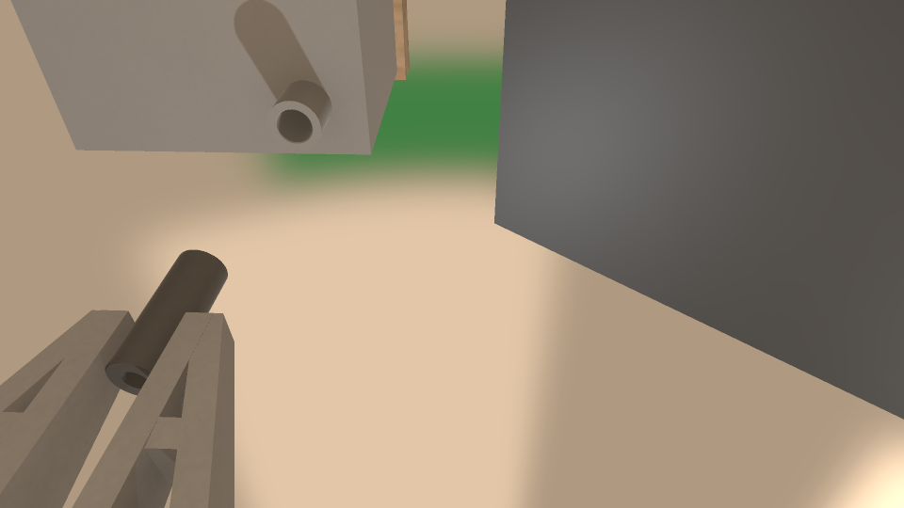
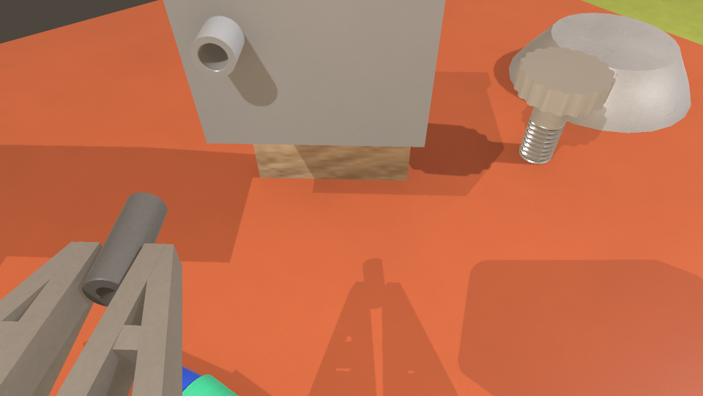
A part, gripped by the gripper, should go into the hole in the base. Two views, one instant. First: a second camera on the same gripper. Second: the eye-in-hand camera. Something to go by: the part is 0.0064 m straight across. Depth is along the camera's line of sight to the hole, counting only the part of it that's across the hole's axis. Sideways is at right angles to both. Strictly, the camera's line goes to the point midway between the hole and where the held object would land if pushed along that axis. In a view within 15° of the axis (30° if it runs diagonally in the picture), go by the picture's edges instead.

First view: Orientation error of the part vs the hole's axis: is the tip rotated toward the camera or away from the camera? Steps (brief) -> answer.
If it were straight, the part would be seen about 45° from end-on
It's seen about 51° from end-on
Its tail end leans 51 - 45 = 6° away from the camera, so its tip points toward the camera
=> toward
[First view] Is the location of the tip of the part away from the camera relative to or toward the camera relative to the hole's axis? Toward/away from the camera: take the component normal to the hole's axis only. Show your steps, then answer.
The first view: tip at (202, 268), hole at (294, 126)
The second view: tip at (147, 207), hole at (213, 57)
Let g be the gap along the axis, d the offset away from the first view's camera, and s the offset to the right in the first view
s ≈ -0.9 mm
In the first view it looks 21.5 mm out along the axis: 0.5 g + 0.87 d + 0.01 s = 21.5
In the second view it looks 26.4 mm out along the axis: 0.56 g - 0.83 d - 0.03 s = 26.4
Solving: g = 45.2 mm, d = -1.3 mm
=> toward
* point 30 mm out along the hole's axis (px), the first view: (243, 212)
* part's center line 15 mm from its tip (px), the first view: (146, 362)
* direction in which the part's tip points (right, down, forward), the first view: [0.10, -0.67, 0.73]
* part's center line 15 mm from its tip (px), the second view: (113, 280)
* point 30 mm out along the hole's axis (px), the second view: (173, 140)
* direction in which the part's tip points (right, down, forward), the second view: [-0.02, -0.67, 0.75]
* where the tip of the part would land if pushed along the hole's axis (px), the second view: (214, 63)
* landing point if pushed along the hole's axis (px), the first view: (292, 119)
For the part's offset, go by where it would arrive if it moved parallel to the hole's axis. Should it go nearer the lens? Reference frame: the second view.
Yes
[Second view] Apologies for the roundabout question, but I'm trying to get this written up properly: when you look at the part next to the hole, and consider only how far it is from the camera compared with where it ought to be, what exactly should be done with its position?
Move it closer to the camera
